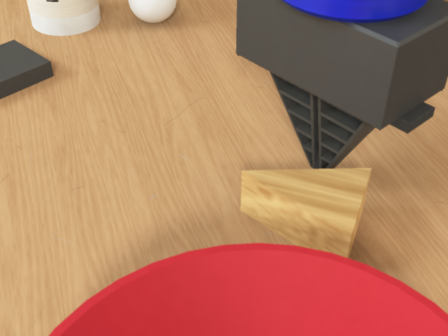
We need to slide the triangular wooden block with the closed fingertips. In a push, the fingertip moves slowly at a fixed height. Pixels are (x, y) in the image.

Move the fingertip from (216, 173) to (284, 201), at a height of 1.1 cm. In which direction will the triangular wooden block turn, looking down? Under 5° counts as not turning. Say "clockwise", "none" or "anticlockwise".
anticlockwise
